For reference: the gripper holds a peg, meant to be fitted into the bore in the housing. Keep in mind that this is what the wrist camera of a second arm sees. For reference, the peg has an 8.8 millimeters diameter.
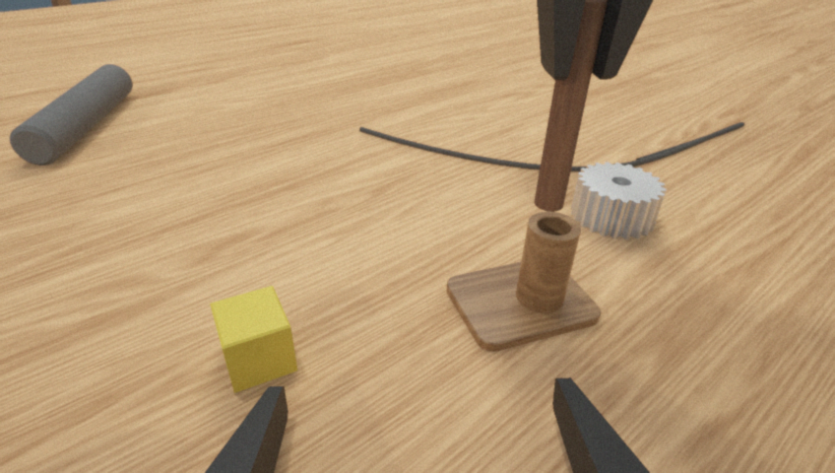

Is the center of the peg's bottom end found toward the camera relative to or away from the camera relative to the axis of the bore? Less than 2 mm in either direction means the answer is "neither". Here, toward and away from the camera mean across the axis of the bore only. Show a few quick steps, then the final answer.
Lower end at (548, 203), bore at (554, 225)
Gap along the axis ≈ 7.9 mm
Pushed straight in, it lands at (544, 225)
Its miss has a component of 2.1 px toward the camera
Scale that way ≈ 1.73 px/mm
Offset = 2.1 / 1.73 = 1.2 mm
Answer: neither

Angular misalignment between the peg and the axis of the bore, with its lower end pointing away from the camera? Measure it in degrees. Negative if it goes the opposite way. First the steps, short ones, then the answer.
Lower end at (548, 203)
50 mm back along its center line: (582, 30)
If it were straight, that would be at (582, 30)
The difference has a component of 0.0 px away from the camera
At about 0.95 px/mm, that's 0.0 / 0.95 = 0.0 mm
Its tail end leans asin(0.0 / 50) = 0° that way
Answer: 0

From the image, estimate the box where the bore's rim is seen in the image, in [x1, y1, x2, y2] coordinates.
[537, 216, 571, 234]

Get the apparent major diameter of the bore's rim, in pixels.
34 px

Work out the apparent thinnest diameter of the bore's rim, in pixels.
18 px

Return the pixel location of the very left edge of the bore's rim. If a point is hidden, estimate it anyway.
(537, 222)

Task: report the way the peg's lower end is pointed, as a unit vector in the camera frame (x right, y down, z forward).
[-0.02, 0.83, 0.56]

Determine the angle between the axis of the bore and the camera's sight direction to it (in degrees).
58°
